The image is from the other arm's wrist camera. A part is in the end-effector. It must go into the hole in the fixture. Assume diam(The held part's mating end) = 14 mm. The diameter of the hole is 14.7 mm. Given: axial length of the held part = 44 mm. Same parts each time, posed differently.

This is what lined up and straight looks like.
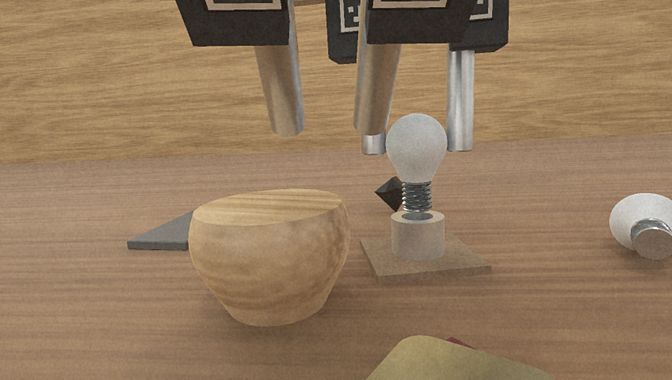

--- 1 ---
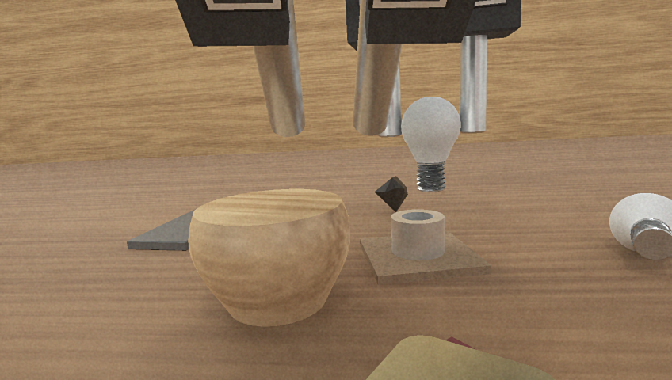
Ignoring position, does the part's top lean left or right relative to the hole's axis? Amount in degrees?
0°

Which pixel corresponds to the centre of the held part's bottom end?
(431, 189)

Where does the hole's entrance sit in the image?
(417, 216)

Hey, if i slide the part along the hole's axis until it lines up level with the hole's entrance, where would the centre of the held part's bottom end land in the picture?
(431, 210)

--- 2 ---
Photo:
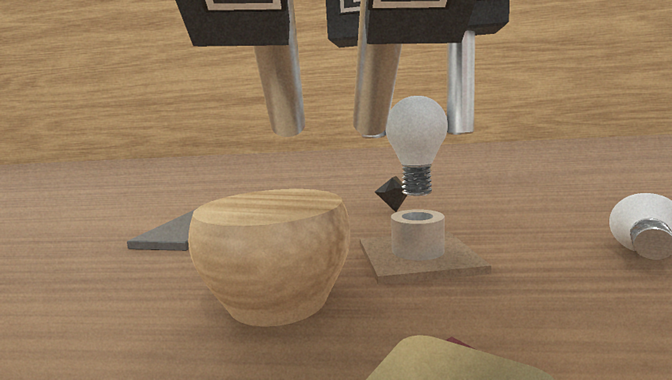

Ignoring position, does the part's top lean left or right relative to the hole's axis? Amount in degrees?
0°

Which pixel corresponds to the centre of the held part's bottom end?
(417, 192)

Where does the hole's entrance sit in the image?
(417, 216)

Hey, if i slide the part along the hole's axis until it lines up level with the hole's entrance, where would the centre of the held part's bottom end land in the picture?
(417, 216)

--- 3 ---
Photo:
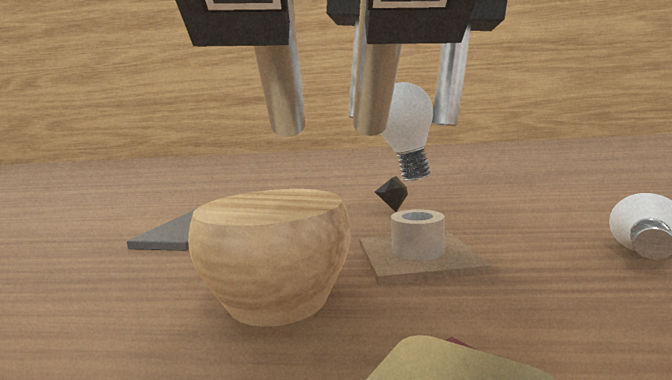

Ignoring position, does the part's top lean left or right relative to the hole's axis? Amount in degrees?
Left, 11°

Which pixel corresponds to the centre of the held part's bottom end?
(416, 177)

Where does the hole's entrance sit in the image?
(417, 216)

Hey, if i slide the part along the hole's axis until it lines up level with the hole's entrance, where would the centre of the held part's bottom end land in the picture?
(417, 214)

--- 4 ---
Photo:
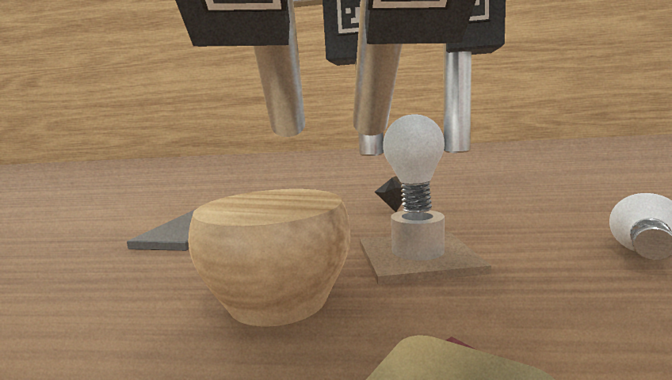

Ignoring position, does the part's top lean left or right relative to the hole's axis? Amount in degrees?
Left, 2°

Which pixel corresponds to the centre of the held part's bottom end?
(417, 209)

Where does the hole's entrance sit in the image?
(417, 216)

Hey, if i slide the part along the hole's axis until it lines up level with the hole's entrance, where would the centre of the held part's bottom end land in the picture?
(417, 215)

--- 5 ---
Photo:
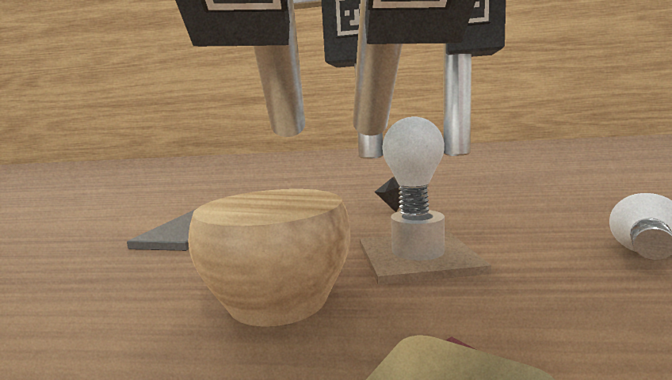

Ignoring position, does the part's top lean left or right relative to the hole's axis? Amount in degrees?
0°

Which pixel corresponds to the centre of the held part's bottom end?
(414, 212)

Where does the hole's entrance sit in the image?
(417, 216)

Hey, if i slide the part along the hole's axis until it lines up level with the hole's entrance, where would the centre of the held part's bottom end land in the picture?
(414, 216)

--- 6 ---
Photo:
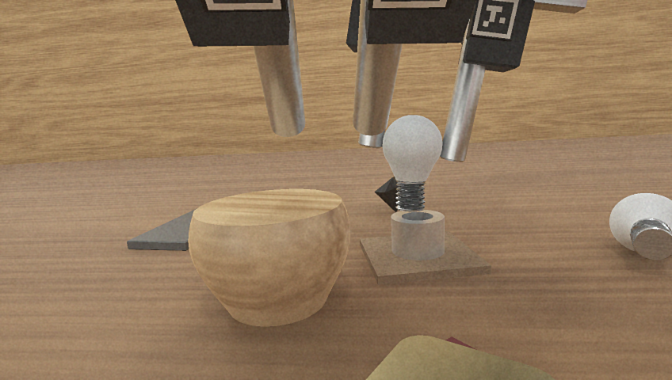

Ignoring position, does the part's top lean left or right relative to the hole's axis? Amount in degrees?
Right, 3°

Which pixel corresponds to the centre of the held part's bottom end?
(410, 208)

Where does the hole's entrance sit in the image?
(417, 216)

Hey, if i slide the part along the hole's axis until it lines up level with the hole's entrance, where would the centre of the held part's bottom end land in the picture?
(410, 214)
